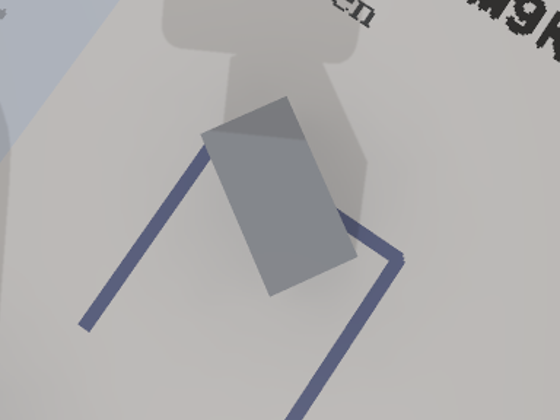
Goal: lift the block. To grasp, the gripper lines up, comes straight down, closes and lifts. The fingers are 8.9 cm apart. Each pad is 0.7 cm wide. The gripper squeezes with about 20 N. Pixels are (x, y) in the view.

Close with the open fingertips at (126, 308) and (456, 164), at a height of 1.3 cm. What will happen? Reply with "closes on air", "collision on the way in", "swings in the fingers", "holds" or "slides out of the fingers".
holds
